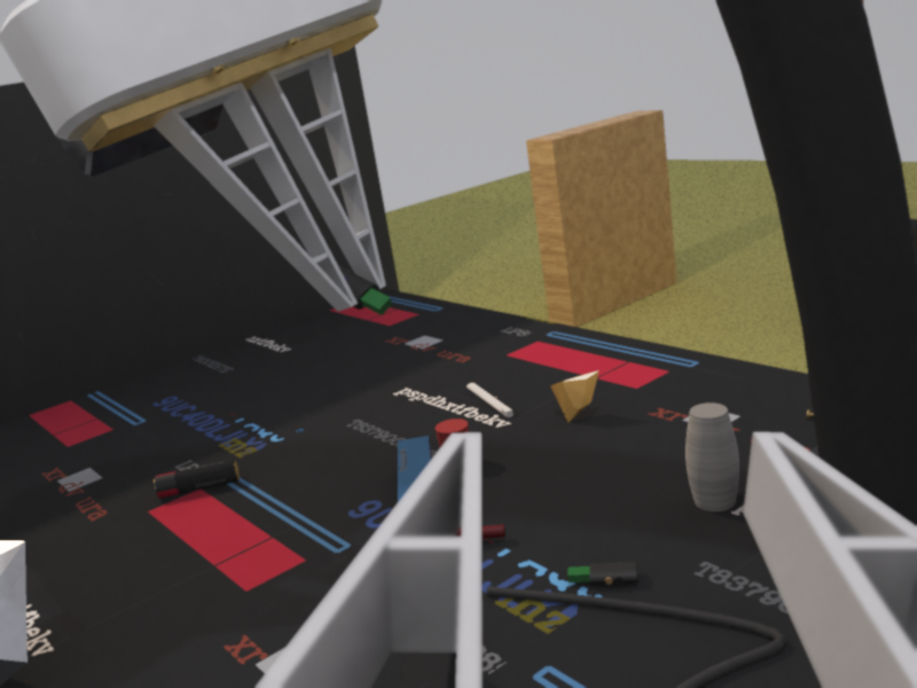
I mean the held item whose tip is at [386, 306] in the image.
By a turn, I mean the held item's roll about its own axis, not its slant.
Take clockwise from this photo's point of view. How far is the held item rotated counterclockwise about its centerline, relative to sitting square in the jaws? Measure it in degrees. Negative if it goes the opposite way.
17
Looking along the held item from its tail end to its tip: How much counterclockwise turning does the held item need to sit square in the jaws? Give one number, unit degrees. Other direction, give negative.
17
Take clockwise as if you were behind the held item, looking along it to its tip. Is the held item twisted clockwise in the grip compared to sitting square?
Yes
